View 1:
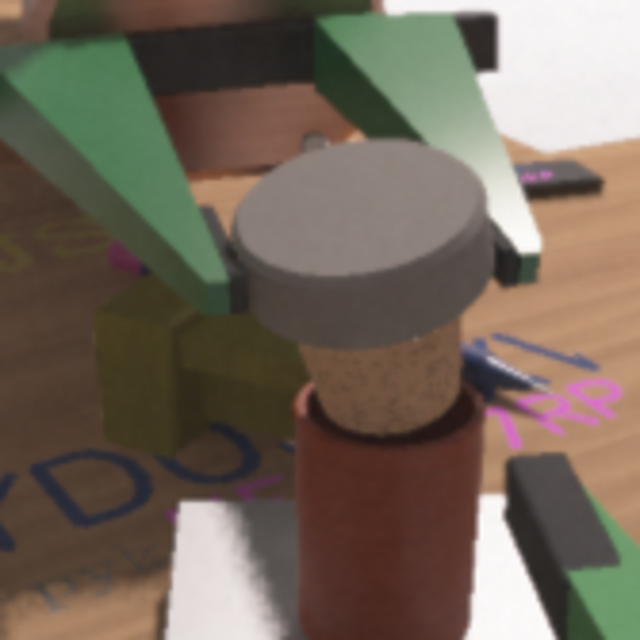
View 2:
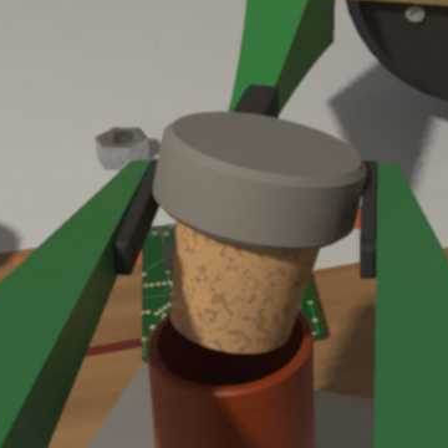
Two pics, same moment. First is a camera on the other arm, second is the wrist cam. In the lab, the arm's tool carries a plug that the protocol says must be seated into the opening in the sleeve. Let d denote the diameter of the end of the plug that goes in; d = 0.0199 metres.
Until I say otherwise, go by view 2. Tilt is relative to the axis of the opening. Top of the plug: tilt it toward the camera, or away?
Toward

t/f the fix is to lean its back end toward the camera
true

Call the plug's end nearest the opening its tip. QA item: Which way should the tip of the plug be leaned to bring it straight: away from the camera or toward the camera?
The tip should be leaned 9° away from the camera.

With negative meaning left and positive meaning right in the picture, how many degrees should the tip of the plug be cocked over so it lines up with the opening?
13°
